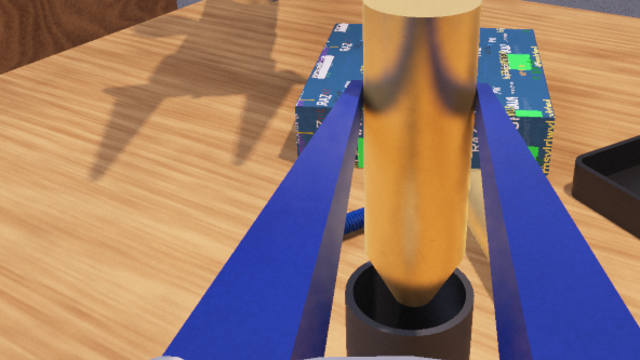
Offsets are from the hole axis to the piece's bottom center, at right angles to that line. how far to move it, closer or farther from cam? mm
farther, 1 mm

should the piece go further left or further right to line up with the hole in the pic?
further left

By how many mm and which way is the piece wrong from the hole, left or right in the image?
1 mm right
